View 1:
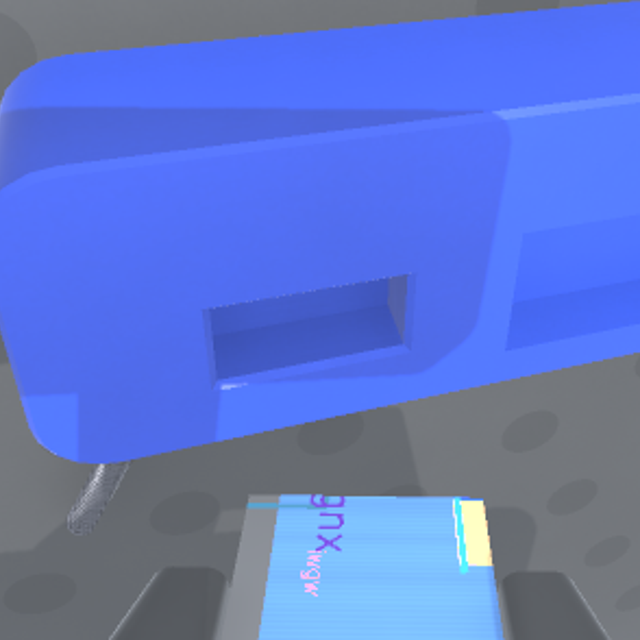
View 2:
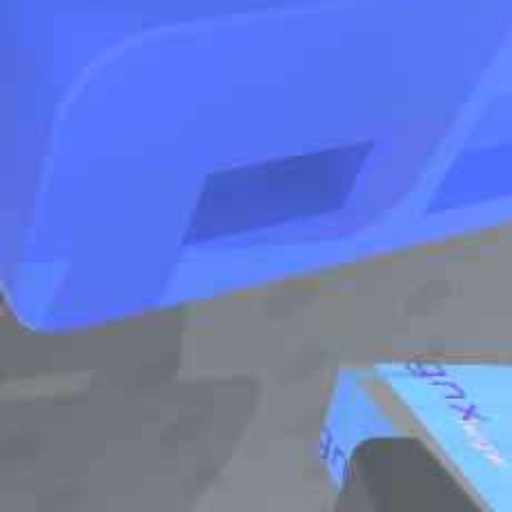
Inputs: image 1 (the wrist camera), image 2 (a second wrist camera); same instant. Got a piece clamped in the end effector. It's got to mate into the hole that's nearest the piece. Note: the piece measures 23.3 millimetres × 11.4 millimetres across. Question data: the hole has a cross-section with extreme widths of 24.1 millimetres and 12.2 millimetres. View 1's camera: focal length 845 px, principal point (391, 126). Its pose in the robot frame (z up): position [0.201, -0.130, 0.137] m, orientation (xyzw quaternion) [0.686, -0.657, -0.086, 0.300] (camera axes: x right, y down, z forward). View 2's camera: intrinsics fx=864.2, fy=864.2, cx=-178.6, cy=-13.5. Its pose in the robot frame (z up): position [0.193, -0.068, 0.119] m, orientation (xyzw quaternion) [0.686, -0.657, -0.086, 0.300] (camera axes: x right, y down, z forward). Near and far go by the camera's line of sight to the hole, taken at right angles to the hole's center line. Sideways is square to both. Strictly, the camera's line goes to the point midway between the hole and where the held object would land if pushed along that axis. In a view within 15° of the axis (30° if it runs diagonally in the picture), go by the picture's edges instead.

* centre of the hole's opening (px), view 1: (313, 332)
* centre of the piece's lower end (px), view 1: (365, 538)
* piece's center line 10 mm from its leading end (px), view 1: (363, 626)
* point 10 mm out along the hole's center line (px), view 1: (331, 396)
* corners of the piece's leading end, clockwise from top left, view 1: (249, 492), (482, 496), (475, 582), (252, 580)
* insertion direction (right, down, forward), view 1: [-0.28, -0.52, 0.80]
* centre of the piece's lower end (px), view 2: (442, 408)
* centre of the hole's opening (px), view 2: (283, 197)
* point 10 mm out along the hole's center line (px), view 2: (346, 262)
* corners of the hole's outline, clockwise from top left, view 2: (212, 178), (382, 142), (345, 214), (183, 251)
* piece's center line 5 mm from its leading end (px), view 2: (478, 450)
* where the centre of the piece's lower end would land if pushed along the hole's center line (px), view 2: (271, 225)
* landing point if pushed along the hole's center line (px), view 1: (316, 359)
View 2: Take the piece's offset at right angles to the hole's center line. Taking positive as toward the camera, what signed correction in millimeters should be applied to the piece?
+4 mm
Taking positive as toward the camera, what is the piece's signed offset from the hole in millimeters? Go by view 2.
-4 mm
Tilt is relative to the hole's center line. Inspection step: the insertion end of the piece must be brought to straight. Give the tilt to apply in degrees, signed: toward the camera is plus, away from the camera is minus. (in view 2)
20°
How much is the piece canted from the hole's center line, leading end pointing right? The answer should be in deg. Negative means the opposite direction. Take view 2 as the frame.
+2
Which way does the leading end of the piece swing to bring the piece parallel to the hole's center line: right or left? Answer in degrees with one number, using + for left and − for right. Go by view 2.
+2
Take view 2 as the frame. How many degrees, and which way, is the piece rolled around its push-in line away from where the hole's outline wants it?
2° clockwise.
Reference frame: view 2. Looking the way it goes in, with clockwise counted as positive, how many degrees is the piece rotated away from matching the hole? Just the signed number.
+2
